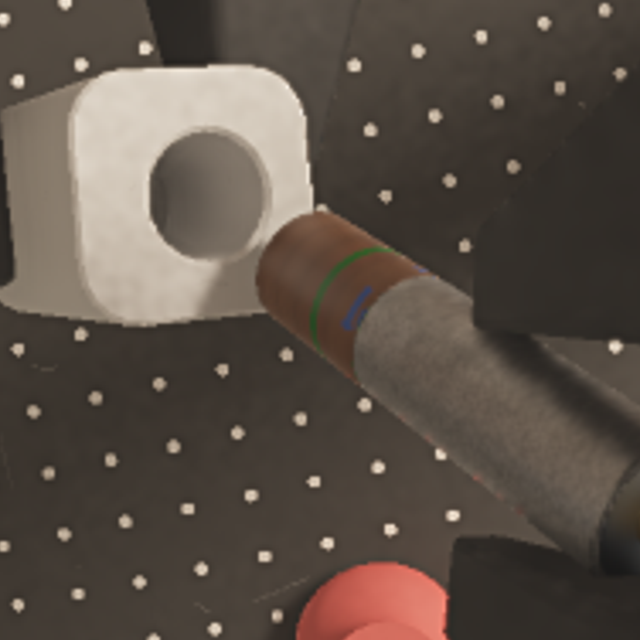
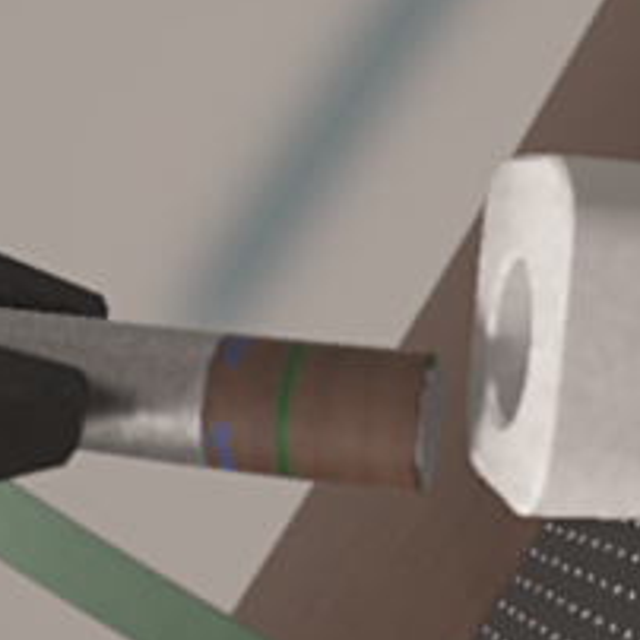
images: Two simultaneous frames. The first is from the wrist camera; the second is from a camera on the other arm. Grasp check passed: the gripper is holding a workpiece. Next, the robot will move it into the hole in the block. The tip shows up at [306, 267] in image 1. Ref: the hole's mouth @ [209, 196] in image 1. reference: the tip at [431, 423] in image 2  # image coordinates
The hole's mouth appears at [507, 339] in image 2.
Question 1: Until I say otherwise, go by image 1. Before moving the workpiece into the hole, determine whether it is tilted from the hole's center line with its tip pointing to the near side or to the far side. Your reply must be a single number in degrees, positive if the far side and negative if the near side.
-2
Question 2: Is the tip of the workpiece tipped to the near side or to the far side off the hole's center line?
near side
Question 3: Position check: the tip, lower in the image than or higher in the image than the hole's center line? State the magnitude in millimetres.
lower, 6.4 mm
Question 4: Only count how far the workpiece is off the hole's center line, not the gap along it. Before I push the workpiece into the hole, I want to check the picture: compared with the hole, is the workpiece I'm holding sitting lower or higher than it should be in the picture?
lower
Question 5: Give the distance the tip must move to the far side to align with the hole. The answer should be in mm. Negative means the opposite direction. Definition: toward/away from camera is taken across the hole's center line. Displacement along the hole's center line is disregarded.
-7.5
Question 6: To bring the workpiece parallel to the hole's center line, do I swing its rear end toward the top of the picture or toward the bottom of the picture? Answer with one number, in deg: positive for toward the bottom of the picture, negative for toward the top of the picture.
-20
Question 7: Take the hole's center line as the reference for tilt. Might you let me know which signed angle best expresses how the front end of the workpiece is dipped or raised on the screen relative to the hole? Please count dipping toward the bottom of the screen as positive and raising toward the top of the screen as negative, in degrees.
-20°
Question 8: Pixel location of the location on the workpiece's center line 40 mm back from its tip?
[614, 487]
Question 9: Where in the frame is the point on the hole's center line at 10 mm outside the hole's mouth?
[264, 191]
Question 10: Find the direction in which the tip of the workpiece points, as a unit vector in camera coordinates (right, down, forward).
[-0.33, -0.39, 0.86]
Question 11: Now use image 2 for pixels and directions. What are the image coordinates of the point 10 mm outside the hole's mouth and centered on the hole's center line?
[360, 329]
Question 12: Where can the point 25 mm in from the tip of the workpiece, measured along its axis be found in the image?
[114, 388]
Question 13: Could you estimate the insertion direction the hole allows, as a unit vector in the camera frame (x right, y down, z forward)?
[0.99, 0.08, 0.07]
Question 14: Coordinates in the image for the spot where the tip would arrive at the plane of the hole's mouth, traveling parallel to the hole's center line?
[475, 426]
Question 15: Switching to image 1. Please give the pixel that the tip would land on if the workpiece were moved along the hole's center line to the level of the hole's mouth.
[288, 267]
